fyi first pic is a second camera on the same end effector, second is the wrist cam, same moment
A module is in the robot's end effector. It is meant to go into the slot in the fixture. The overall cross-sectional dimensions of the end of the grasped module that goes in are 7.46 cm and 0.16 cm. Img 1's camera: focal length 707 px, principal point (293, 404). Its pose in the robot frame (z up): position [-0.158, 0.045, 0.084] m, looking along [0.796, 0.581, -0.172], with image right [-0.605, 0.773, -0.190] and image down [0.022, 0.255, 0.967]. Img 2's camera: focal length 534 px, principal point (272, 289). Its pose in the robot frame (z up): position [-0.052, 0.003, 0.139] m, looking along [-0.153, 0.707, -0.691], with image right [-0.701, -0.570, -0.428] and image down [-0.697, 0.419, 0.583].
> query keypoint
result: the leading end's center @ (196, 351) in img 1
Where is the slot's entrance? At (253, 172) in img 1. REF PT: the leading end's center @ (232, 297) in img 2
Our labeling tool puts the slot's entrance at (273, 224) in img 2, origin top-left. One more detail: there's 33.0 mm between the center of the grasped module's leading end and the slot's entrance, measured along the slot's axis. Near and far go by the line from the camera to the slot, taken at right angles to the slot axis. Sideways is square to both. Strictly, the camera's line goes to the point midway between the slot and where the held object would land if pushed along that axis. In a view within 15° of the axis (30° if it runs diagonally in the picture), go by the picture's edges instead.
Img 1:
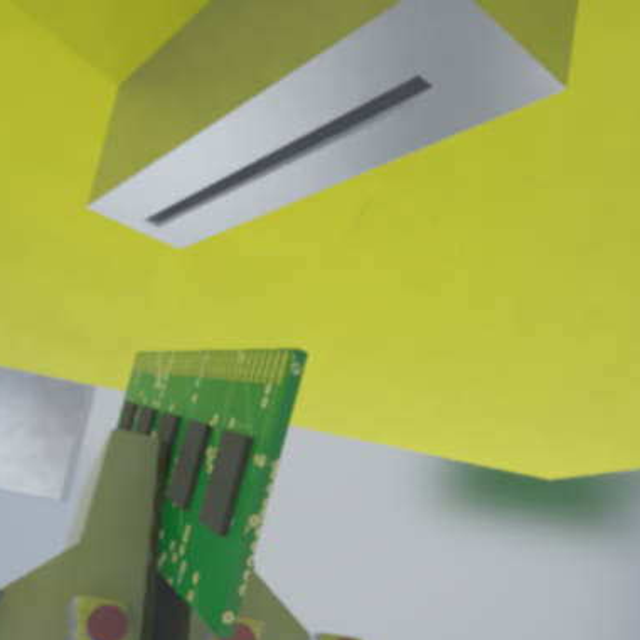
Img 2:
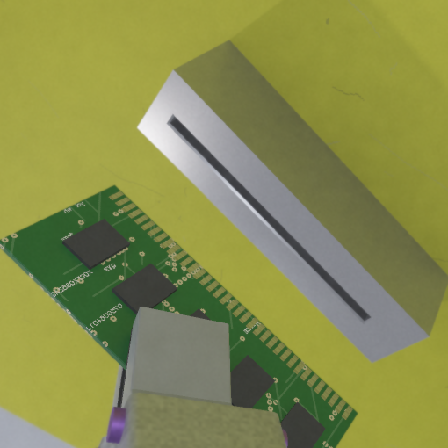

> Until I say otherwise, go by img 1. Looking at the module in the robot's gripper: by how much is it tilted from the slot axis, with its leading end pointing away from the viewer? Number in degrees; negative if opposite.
-7
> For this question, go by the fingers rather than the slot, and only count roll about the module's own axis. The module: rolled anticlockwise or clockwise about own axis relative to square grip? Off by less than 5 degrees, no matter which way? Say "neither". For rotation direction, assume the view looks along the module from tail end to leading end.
neither
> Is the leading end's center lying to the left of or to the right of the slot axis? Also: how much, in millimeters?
left, 2.6 mm
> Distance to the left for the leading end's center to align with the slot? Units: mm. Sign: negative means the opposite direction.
-2.6
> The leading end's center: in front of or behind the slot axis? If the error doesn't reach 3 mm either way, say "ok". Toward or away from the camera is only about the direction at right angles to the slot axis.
in front
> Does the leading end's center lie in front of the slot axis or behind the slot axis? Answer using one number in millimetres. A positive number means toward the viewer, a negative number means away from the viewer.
5.1
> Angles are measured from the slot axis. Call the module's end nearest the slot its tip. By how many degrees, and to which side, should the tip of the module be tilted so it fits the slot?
3° to the left
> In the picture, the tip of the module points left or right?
right
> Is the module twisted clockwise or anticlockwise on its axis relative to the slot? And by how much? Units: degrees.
anticlockwise, 11 degrees
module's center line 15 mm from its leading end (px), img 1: (169, 447)
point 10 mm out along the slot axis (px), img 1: (240, 227)
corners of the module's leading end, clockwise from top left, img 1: (138, 350), (289, 347), (302, 351), (146, 353)
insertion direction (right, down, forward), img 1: [0.19, -0.97, 0.17]
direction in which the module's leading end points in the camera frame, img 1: [0.26, -0.96, 0.05]
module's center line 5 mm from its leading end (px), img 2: (219, 309)
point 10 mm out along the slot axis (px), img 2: (256, 243)
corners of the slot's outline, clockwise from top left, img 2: (174, 118), (369, 317), (362, 321), (170, 125)
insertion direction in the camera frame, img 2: [0.43, -0.58, 0.69]
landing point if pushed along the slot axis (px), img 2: (291, 224)
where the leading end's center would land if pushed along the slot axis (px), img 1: (240, 152)
